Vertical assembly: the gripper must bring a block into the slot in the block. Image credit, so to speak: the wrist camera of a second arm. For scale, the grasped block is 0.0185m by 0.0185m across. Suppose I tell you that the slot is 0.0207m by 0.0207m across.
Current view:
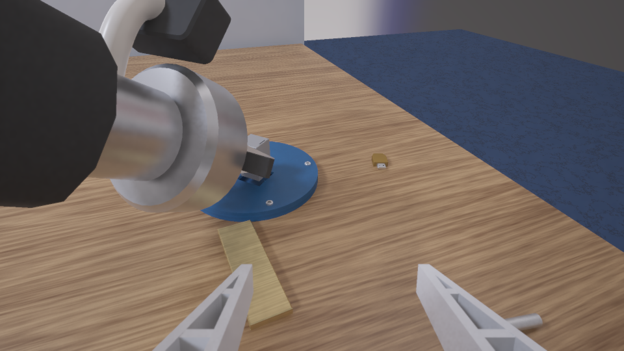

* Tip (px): x=256, y=173
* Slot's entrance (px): x=255, y=175
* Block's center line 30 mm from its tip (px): x=253, y=142
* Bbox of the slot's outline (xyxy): [238, 167, 272, 185]
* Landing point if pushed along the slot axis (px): x=256, y=174
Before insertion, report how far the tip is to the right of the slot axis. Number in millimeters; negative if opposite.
0.9
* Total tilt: 0°
